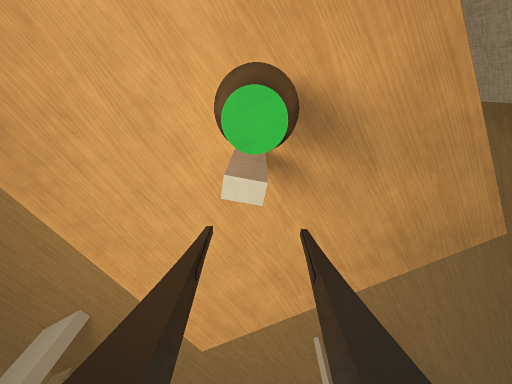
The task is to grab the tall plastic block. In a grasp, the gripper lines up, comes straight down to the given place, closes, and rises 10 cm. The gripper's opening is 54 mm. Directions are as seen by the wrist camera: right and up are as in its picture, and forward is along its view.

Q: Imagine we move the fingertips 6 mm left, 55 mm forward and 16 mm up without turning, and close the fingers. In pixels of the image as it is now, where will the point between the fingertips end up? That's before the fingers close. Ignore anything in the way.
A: (249, 201)

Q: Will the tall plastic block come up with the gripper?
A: No
